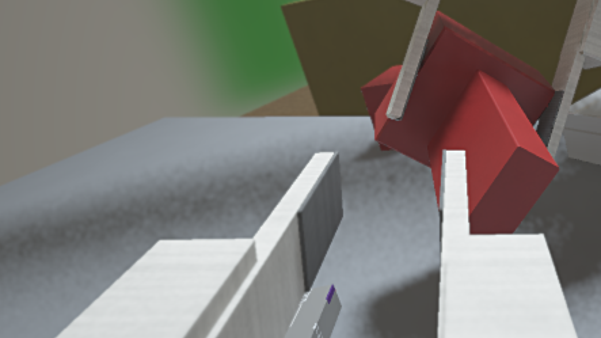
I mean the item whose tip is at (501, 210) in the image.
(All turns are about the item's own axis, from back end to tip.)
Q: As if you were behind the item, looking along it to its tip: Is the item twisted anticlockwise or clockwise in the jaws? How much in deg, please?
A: 10° anticlockwise

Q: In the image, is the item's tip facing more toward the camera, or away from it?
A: toward

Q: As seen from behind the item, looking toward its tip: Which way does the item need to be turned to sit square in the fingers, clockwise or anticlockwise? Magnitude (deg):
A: 10° clockwise
